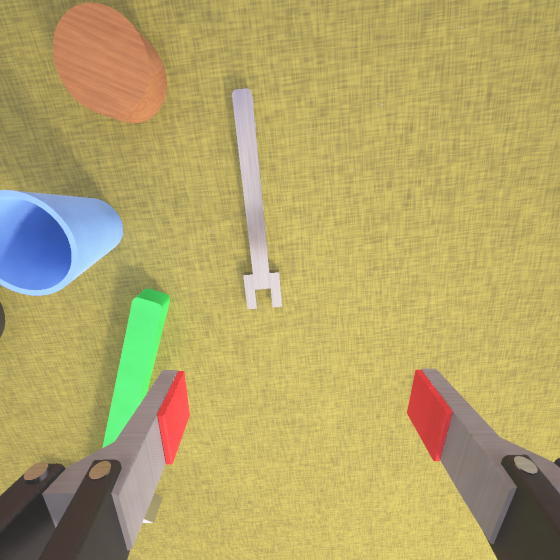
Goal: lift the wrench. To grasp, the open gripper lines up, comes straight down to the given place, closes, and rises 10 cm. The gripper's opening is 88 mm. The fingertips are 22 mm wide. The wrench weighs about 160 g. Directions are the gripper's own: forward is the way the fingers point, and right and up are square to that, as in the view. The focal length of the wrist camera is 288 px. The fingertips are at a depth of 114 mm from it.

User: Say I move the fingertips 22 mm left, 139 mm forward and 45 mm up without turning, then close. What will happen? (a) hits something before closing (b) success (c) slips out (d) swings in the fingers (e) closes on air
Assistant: b

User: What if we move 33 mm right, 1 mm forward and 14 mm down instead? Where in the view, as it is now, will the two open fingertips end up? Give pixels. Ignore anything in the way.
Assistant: [271, 417] and [482, 415]

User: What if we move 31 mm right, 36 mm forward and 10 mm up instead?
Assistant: [269, 324] and [443, 323]

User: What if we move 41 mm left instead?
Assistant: [82, 393] and [308, 391]

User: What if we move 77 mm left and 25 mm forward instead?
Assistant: [37, 356] and [225, 355]

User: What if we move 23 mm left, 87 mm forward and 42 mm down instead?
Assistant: [195, 354] and [316, 353]

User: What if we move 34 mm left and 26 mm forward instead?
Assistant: [130, 354] and [315, 353]

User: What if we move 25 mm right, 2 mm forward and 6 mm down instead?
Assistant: [252, 402] and [466, 400]
